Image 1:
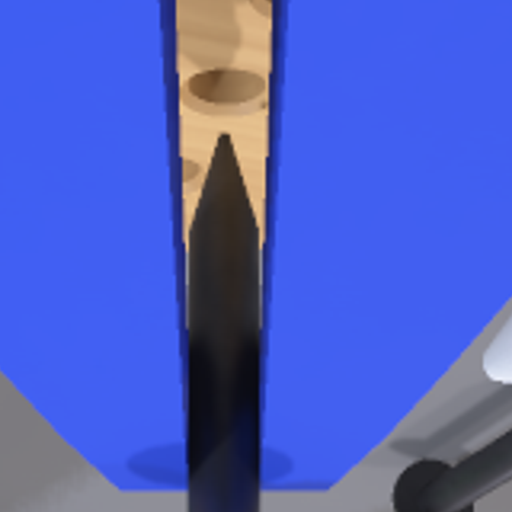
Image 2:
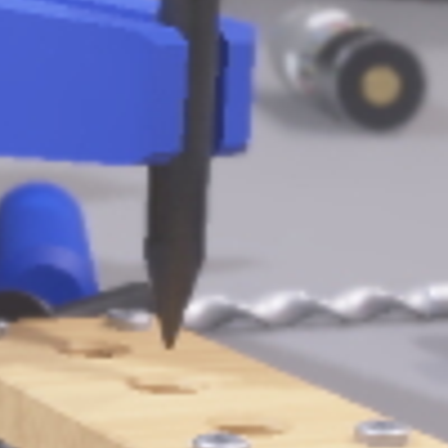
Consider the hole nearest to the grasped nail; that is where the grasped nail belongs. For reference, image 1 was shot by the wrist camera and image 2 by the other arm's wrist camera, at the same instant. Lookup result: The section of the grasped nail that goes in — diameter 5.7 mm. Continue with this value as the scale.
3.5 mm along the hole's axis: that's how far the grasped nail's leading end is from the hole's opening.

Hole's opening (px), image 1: (226, 93)
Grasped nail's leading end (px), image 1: (224, 134)
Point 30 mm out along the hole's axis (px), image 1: (227, 443)
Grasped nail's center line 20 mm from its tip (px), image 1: (224, 367)
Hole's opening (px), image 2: (166, 384)
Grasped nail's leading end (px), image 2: (168, 348)
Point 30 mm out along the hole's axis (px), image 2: (185, 62)
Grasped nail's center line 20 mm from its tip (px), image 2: (181, 133)
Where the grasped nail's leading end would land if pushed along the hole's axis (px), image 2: (166, 385)
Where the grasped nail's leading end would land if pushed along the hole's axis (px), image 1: (224, 95)
